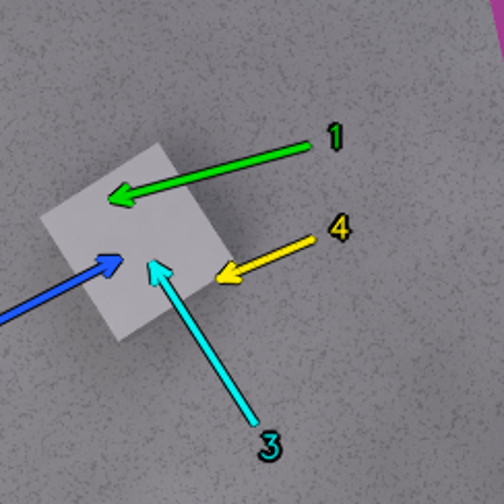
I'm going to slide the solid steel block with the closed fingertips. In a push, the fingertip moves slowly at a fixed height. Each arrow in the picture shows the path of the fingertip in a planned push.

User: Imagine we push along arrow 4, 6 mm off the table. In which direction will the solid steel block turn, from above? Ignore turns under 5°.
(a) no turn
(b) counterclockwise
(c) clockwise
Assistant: c
